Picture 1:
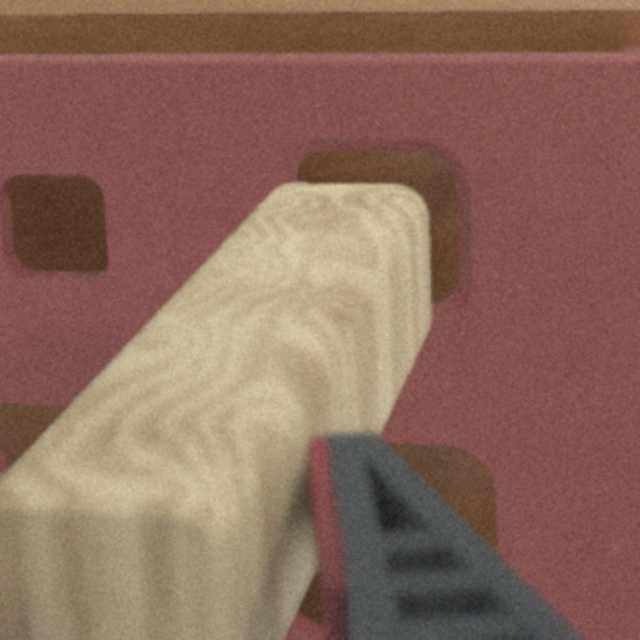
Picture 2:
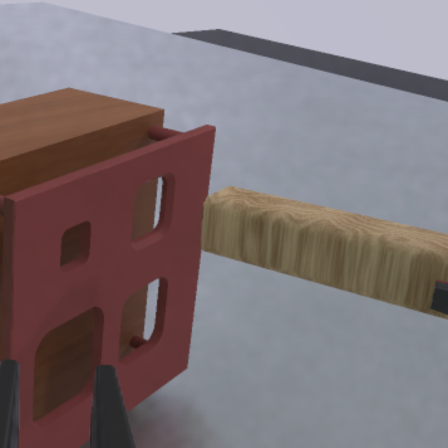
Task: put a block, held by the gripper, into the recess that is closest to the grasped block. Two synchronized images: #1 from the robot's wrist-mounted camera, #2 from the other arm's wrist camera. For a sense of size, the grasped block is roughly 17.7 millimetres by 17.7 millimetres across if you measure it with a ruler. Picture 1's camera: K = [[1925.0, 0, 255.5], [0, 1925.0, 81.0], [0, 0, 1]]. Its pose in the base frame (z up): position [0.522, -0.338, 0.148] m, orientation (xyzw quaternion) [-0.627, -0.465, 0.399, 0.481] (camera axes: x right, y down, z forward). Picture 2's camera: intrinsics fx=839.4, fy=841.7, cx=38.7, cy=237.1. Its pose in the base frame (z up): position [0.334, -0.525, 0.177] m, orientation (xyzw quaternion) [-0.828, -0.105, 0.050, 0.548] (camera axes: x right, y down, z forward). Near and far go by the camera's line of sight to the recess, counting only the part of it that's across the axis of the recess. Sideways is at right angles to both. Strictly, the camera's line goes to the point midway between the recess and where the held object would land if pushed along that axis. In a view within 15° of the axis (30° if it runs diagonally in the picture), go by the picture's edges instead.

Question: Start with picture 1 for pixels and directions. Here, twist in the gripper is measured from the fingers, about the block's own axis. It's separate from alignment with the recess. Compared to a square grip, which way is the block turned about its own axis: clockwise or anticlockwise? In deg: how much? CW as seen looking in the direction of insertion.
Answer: Clockwise, 1°
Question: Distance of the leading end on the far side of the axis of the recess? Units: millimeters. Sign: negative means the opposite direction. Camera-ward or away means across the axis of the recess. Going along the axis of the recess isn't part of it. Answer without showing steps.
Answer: -3.6
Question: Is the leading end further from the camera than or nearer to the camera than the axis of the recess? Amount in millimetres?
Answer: Nearer, 3.6 mm
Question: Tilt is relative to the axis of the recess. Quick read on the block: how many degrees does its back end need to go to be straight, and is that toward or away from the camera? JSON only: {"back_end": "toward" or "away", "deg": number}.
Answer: {"back_end": "away", "deg": 2}
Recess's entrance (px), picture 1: (372, 234)
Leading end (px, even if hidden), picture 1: (348, 263)
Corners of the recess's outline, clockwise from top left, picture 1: (288, 154), (452, 155), (457, 315), (296, 310)
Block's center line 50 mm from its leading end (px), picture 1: (236, 428)
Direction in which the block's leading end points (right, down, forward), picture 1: [0.23, -0.18, 0.96]
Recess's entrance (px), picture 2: (153, 211)
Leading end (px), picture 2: (215, 217)
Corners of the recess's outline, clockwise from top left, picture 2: (138, 189), (173, 175), (167, 231), (133, 247)
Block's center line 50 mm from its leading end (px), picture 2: (382, 259)
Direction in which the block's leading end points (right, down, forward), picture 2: [-0.76, -0.24, 0.61]
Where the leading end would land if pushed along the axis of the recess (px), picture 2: (156, 200)
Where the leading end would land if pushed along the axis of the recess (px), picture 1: (381, 206)
